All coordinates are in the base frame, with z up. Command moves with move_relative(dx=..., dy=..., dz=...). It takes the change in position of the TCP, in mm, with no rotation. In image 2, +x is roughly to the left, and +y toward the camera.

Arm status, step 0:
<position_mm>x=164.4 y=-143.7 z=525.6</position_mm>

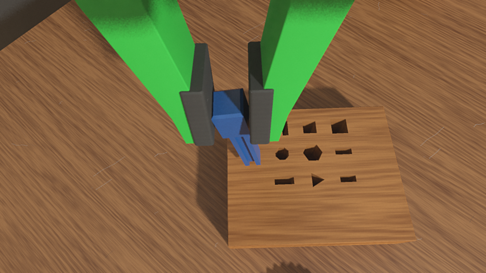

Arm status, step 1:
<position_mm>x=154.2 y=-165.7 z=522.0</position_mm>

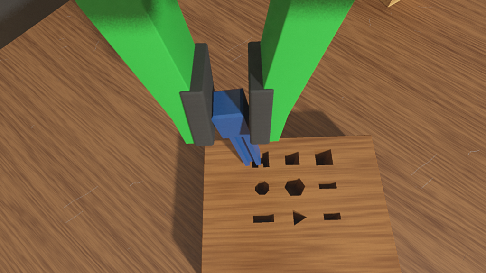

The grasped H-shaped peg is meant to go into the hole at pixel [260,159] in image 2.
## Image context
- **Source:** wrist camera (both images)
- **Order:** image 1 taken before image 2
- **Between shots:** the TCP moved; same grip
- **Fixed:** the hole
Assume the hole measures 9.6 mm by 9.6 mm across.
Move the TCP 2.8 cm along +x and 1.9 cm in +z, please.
move_relative(dx=28.0, dy=0.0, dz=19.0)
